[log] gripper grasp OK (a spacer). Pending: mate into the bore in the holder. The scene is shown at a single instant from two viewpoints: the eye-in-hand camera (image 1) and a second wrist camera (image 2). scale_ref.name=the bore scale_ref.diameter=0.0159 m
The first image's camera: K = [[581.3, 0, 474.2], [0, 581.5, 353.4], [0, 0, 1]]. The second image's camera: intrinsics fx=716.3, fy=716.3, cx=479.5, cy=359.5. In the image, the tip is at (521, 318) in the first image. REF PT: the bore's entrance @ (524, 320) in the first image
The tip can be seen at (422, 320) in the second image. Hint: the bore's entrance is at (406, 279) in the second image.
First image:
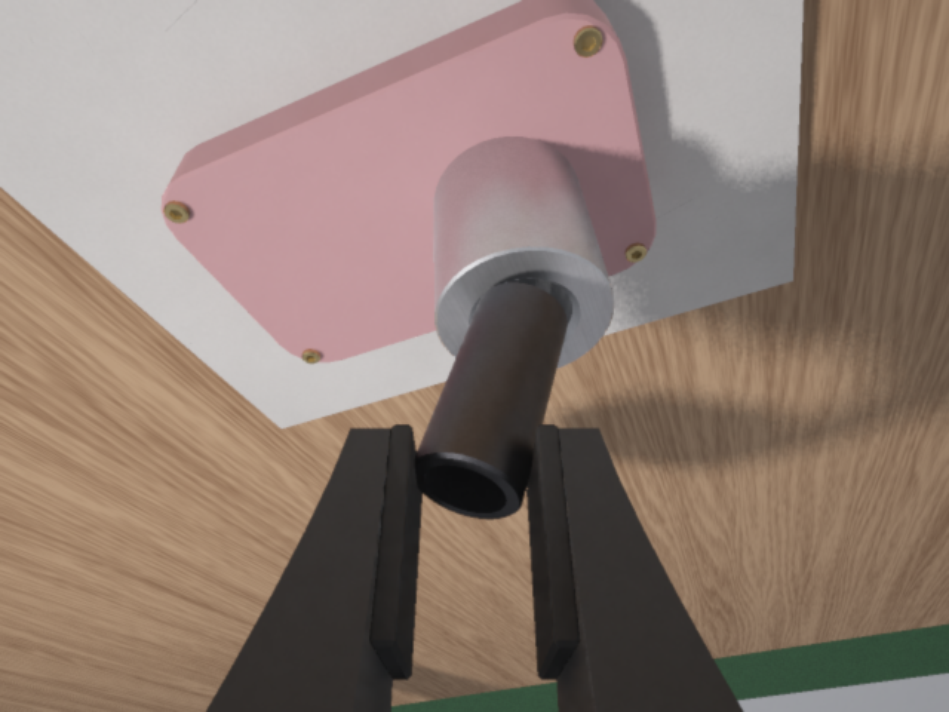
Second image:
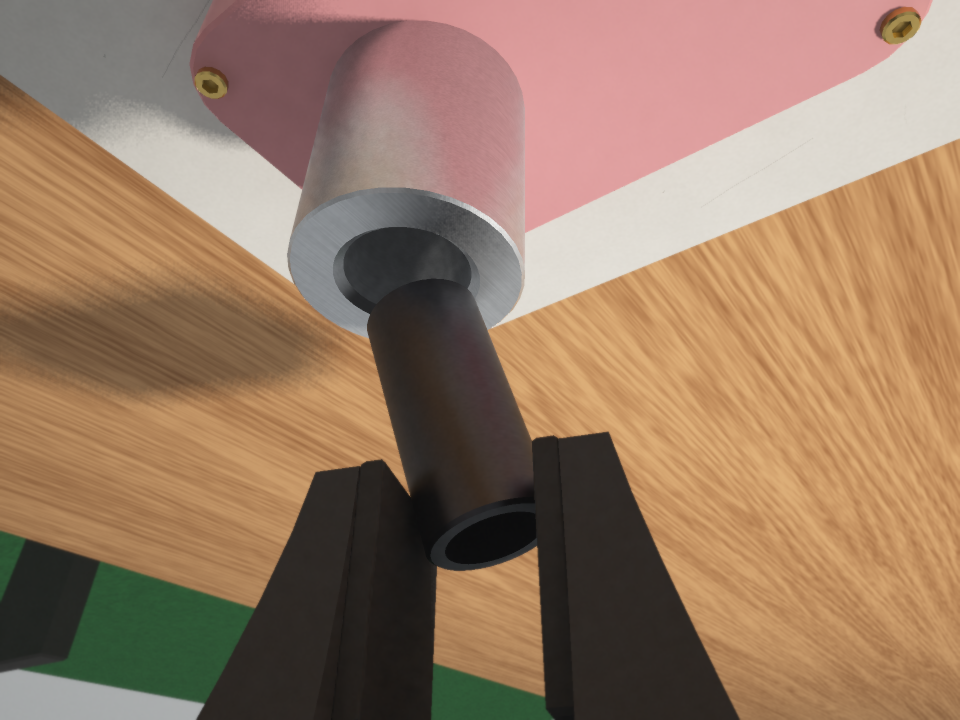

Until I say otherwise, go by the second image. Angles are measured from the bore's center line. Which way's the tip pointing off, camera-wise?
Away from the camera.
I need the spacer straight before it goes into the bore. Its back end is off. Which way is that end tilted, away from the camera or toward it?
Toward the camera.
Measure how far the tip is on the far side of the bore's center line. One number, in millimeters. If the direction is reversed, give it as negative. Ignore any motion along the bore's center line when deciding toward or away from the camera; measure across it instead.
+3.2
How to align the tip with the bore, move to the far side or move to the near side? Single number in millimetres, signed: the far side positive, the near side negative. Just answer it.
-3.2
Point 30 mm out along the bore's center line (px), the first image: (549, 486)
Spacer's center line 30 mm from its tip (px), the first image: (465, 487)
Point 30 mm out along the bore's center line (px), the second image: (379, 508)
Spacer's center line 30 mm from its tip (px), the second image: (494, 535)
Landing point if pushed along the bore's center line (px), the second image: (425, 298)
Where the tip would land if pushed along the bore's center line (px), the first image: (519, 302)
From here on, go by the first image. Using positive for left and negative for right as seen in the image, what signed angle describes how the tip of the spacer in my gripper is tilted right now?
-19°
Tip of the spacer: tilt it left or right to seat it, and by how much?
Left by 19°
